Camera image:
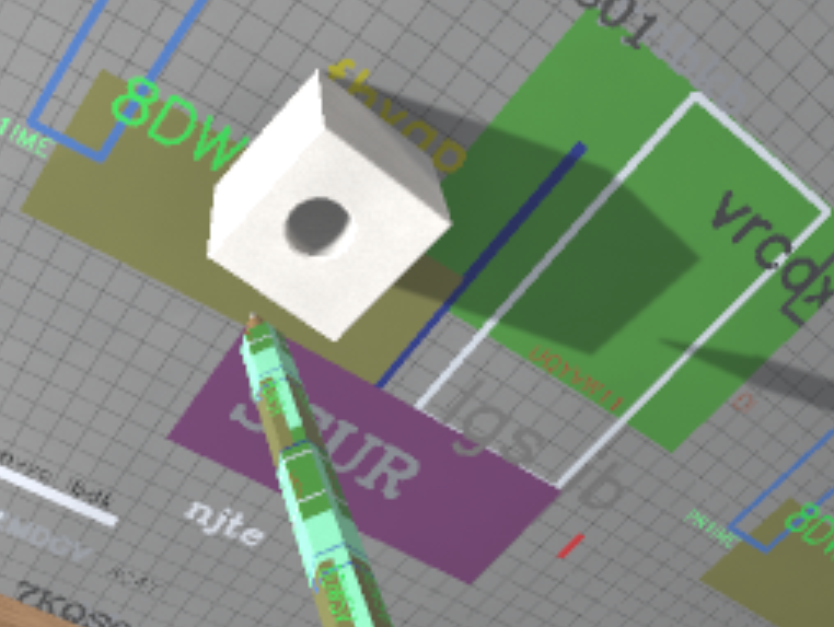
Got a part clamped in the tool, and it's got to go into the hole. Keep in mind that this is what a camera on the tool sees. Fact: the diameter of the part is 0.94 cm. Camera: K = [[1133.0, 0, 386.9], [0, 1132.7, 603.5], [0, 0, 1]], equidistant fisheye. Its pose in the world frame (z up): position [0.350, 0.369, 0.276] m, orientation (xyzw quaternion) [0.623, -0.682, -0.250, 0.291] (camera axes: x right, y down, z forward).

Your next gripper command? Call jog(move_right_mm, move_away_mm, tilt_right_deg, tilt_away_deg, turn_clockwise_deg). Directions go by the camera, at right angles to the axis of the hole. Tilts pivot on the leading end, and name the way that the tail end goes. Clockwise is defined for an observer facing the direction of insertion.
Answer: jog(15.2, -10.9, -8, 6, 0)

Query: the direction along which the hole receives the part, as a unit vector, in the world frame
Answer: [0.00, 0.00, -1.00]

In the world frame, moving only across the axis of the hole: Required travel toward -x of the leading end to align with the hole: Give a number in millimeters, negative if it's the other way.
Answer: -10

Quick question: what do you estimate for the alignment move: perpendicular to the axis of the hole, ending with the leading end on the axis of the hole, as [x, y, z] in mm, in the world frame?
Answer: [9.7, -16.0, 0.0]

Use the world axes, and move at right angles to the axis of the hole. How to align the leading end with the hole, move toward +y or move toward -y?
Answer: -y

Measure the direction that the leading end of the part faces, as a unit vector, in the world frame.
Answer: [-0.09, 0.15, -0.98]
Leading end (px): (253, 315)
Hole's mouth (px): (319, 229)
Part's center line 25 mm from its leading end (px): (270, 365)
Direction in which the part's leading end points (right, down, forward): [-0.23, -0.61, 0.75]
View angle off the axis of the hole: 26°
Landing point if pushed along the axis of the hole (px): (254, 273)
